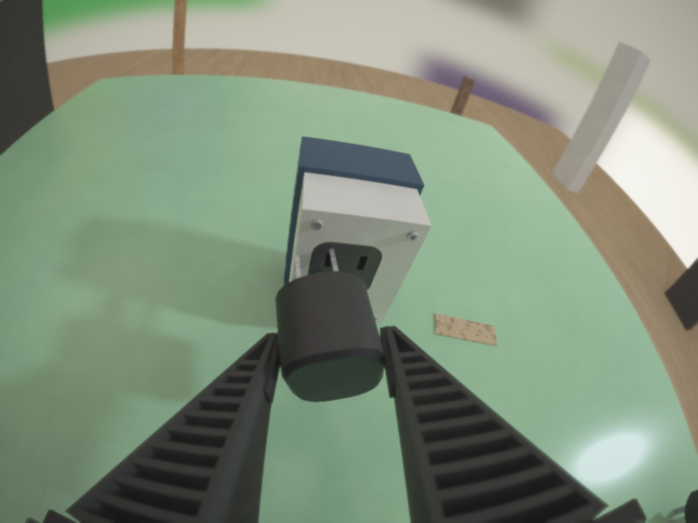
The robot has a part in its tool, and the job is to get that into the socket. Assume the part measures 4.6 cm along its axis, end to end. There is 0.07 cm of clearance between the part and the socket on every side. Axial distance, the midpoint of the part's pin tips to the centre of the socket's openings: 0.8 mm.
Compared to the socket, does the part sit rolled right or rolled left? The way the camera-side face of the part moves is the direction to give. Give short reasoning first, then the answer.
Across its leading end, its midline runs from (297, 269) to (335, 262)
Matched to the socket, that would run from (297, 265) to (334, 265)
So it's rolled about 15° left
Answer: left
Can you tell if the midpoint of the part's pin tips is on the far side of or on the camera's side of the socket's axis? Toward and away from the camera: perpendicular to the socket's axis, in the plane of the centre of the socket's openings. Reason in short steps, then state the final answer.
Leading end at (316, 265), socket at (343, 270)
Gap along the axis ≈ 0.8 mm
Pushed straight in, it lands at (316, 264)
Its miss has a component of 7.6 px towards the camera
Scale that way ≈ 1.75 px/mm
Offset = 7.6 / 1.75 = 4.3 mm
Answer: camera's side
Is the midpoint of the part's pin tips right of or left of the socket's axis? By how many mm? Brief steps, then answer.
Leading end at (316, 265), socket at (343, 270)
Gap along the axis ≈ 0.8 mm
Pushed straight in, it lands at (316, 264)
Its miss has a component of 26.2 px left
Scale that way ≈ 2.62 px/mm
Offset = 26.2 / 2.62 = 10.0 mm
Answer: left, 10.0 mm
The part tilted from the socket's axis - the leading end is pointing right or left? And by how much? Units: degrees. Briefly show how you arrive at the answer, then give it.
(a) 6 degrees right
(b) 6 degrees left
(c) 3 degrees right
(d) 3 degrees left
Leading end at (316, 265)
30 mm back along its center line: (328, 335)
If it were straight, that would be at (317, 335)
The difference has a component of 10.4 px right
At about 3.12 px/mm, that's 10.4 / 3.12 = 3.3 mm
Its back end leans asin(3.3 / 30) = 6° that way, so its leading end points left
Answer: b
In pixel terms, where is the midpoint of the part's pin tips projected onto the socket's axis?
(343, 272)
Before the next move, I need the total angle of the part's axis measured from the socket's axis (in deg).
7 degrees
